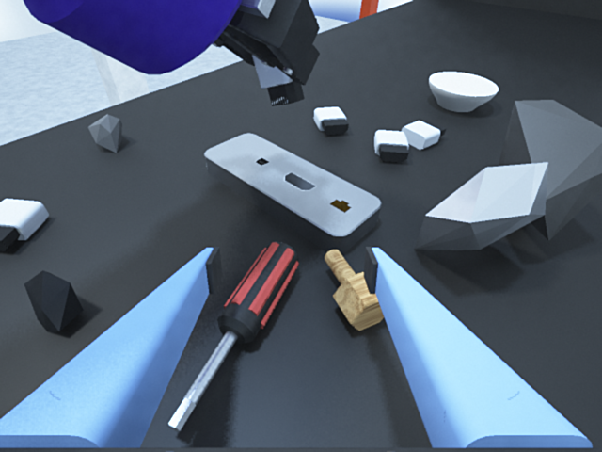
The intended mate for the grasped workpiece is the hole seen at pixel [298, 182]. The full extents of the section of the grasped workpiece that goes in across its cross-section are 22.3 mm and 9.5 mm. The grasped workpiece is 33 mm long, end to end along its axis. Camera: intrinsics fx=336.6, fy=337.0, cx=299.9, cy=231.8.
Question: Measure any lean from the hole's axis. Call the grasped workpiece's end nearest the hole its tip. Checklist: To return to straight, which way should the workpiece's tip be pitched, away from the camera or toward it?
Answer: The tip should be pitched 16.3° away from the camera.
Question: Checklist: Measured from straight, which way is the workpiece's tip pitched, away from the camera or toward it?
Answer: The tip is pitched 16.3° toward the camera.
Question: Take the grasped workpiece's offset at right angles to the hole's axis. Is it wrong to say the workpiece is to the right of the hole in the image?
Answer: Yes
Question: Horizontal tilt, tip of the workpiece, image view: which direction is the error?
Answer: Right
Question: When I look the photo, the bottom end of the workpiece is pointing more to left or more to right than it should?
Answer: right
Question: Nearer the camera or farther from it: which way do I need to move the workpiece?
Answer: Nearer the camera.
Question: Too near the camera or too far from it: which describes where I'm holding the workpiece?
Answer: Too far from it.
